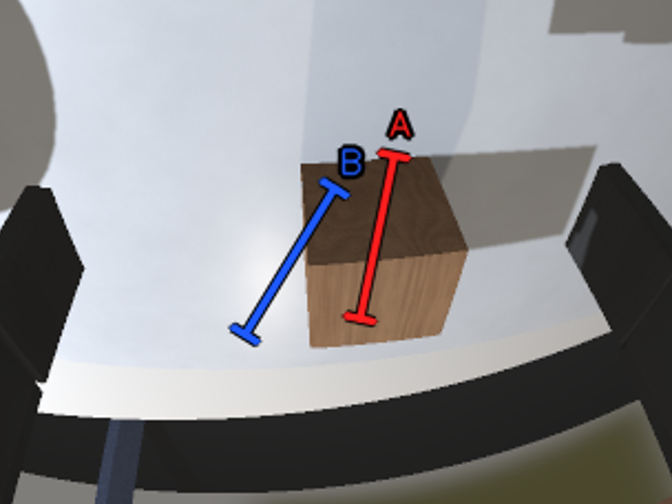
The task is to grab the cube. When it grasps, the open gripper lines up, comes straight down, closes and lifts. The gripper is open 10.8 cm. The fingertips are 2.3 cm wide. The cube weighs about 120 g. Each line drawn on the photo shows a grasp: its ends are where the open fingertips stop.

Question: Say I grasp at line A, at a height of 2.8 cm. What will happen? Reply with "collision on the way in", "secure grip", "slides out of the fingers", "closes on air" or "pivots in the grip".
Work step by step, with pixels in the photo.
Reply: Open fingertips: (360, 318) and (394, 155)
Way in: clear.
The fingers overlap it by 3.1 cm from their tips.
Width at the pads: 6.0 cm
Once gripped, the pads press on it head-on.
Weight: about 120 g
Center of mass: (372, 252), 0.2 cm horizontally from the middle of where it's gripped
The pads can hold that.
Answer: secure grip
